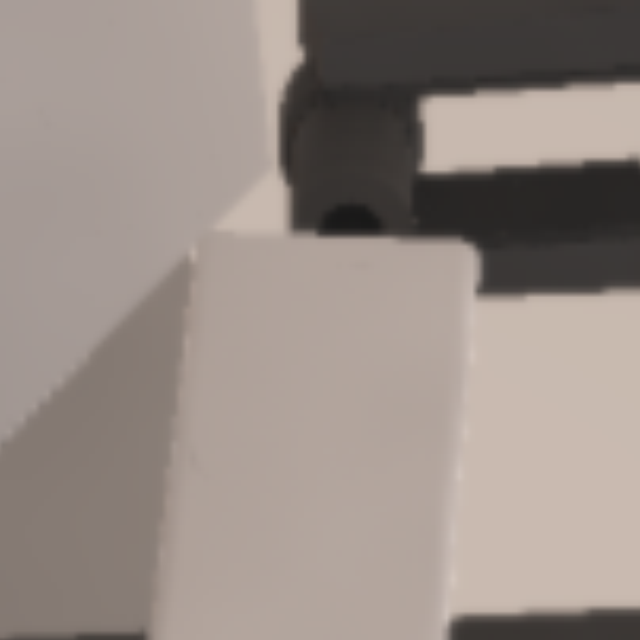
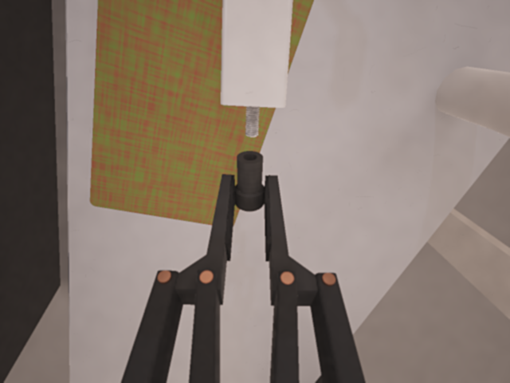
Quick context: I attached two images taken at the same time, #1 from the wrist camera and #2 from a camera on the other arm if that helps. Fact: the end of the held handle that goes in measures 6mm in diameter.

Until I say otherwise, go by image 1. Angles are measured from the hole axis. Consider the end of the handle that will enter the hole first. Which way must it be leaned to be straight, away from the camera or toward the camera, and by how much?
Toward the camera, 1.7°
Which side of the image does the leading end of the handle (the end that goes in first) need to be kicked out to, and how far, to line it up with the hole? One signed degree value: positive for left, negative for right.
2.7°
